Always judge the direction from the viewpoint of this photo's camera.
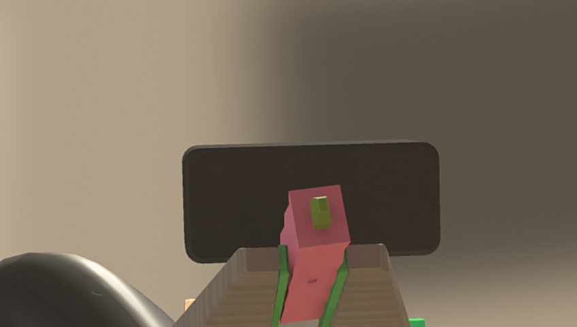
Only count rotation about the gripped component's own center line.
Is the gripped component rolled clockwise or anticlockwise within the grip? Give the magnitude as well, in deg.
anticlockwise, 5.9 deg
